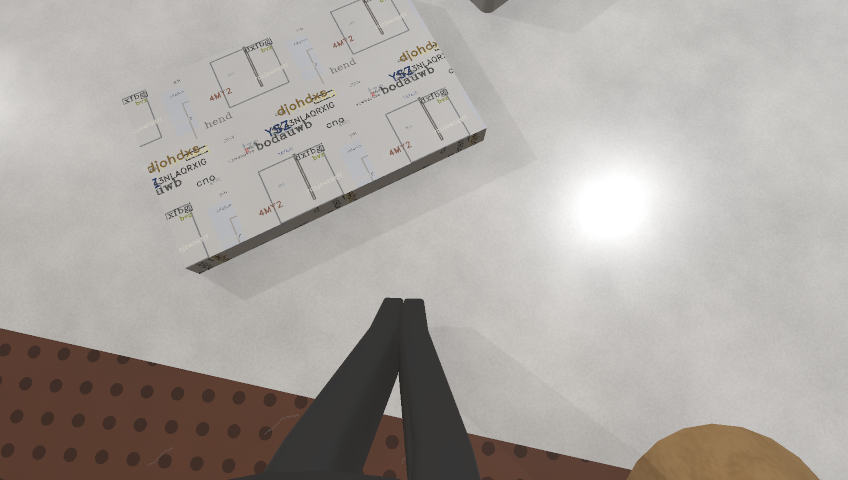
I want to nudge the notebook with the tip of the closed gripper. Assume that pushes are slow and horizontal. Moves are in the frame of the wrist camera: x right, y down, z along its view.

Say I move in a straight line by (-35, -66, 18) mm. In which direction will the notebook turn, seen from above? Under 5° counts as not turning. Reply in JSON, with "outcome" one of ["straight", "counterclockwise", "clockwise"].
{"outcome": "straight"}

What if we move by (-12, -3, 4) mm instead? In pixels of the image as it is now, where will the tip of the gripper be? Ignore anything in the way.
(373, 311)
